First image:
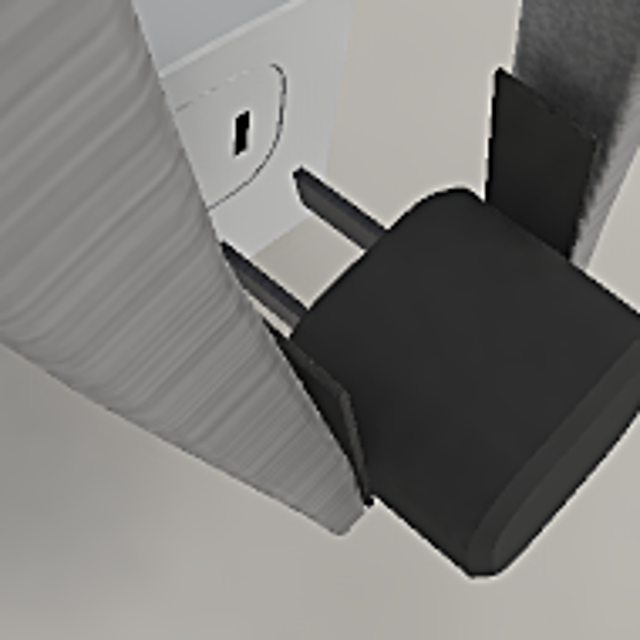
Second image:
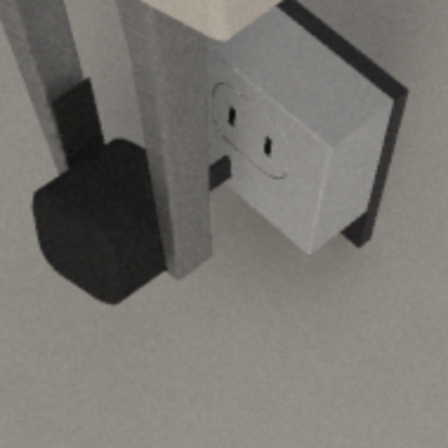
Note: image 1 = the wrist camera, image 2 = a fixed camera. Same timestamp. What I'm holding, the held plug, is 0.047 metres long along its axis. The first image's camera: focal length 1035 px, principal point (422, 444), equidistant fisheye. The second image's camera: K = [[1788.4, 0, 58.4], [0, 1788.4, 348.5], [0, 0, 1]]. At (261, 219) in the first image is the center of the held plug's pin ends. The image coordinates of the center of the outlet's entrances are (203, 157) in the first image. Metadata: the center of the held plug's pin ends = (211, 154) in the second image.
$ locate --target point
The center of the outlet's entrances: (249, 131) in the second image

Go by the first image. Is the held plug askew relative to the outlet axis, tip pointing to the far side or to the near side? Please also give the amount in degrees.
4 deg to the far side

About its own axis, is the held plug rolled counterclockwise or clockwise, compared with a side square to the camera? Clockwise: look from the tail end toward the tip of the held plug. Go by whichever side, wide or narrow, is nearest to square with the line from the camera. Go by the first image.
clockwise

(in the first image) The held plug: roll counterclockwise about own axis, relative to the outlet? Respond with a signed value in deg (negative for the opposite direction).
16

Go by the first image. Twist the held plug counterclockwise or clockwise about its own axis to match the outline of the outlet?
clockwise

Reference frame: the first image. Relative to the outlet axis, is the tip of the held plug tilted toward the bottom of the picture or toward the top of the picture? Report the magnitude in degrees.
2 deg down

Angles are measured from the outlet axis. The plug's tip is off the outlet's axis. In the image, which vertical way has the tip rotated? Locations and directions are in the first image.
Down

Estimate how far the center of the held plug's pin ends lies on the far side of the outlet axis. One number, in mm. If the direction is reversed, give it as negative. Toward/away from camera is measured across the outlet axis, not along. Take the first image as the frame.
0
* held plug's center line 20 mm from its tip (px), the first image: (386, 316)
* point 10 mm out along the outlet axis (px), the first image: (258, 203)
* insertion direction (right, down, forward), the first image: [-0.73, -0.65, 0.20]
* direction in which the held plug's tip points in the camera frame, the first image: [-0.74, -0.61, 0.27]
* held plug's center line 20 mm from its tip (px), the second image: (153, 195)
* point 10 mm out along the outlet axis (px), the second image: (221, 153)
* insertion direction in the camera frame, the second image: [0.75, -0.57, 0.33]
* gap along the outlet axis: 12 mm
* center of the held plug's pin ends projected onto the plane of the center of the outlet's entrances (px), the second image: (246, 129)
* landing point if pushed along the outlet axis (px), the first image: (195, 163)
